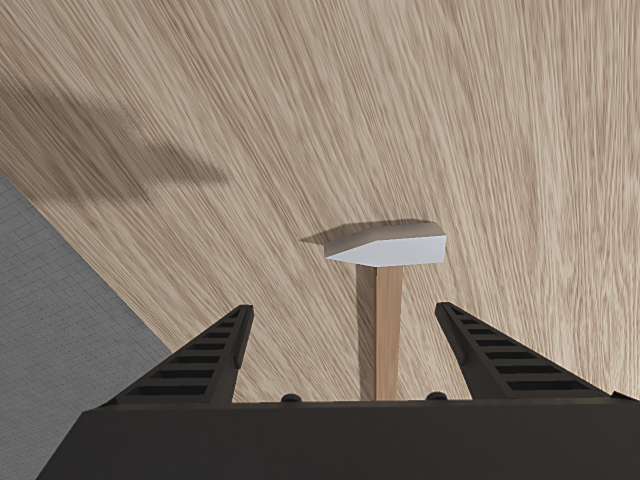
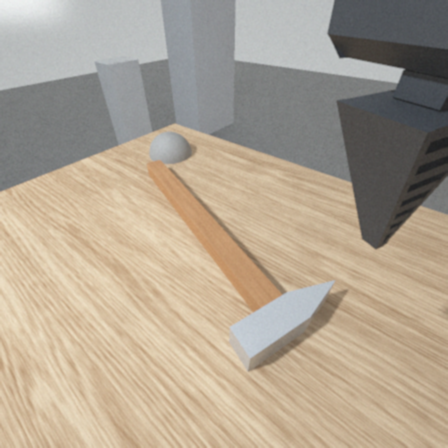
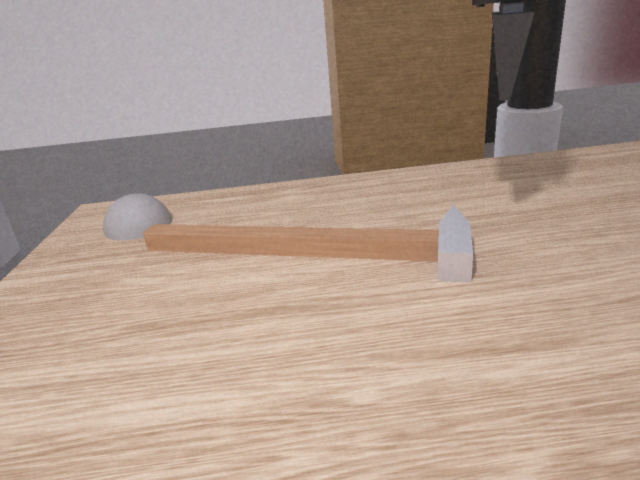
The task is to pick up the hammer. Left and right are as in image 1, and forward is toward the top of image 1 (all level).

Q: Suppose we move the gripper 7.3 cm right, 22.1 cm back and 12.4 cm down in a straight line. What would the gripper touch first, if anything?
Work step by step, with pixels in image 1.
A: Path of the gripper's tip: (344, 308) to (394, 390)
Height above the table: 11.0 cm to -1.4 cm
After 23.3 cm, a finger hits the table at (430, 384).
Answer: The table
